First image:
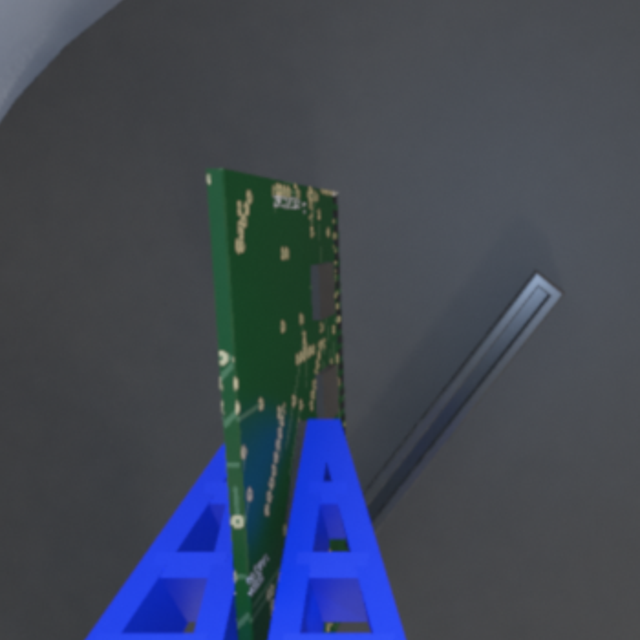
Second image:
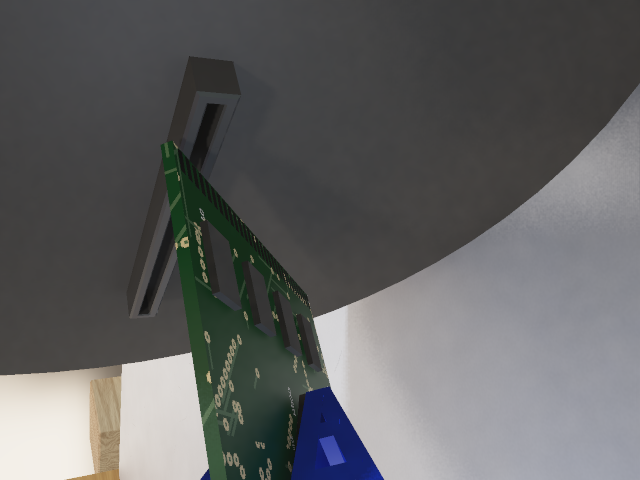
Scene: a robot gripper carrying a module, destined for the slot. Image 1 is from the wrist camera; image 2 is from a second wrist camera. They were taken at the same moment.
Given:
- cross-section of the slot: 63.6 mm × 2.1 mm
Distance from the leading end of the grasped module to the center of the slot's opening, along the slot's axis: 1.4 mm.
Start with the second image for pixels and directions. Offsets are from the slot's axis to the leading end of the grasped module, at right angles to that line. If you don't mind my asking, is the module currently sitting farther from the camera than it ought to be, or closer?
farther
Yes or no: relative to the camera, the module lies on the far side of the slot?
Yes
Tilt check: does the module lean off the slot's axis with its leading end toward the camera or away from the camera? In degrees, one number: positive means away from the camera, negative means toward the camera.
0.5
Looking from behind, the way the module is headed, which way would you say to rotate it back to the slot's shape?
Clockwise.
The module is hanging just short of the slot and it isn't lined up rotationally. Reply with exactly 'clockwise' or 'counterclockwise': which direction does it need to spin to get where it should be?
clockwise
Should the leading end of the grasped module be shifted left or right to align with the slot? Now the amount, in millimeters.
13.6 mm left
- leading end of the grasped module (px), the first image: (339, 405)
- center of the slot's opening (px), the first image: (416, 454)
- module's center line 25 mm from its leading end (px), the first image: (302, 443)
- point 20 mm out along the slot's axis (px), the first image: (400, 488)
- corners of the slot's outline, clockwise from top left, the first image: (535, 290), (546, 299), (308, 603), (298, 595)
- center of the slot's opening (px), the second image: (170, 237)
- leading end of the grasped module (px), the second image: (254, 240)
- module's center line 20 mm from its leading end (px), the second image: (278, 348)
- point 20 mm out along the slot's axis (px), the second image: (188, 353)
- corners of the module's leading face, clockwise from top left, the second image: (164, 148), (176, 143), (305, 292), (298, 295)
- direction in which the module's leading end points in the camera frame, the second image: [-0.24, -0.86, 0.45]
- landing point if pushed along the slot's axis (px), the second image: (252, 233)
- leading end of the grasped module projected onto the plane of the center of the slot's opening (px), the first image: (341, 403)
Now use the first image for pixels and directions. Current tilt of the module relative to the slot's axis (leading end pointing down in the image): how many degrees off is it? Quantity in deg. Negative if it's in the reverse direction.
-0.6
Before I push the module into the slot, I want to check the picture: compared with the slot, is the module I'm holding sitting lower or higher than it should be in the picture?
higher
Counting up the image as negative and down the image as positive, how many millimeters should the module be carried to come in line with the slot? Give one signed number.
+7.9 mm
